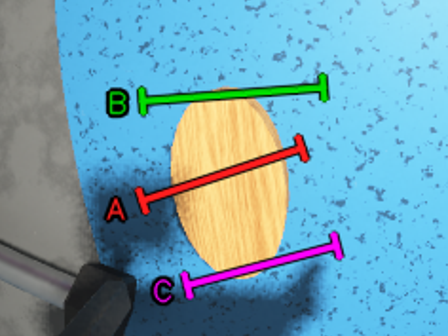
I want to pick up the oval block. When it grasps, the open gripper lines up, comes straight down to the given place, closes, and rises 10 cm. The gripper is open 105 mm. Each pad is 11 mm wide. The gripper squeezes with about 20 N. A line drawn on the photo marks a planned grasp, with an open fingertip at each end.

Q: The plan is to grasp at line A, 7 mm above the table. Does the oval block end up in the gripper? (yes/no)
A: yes
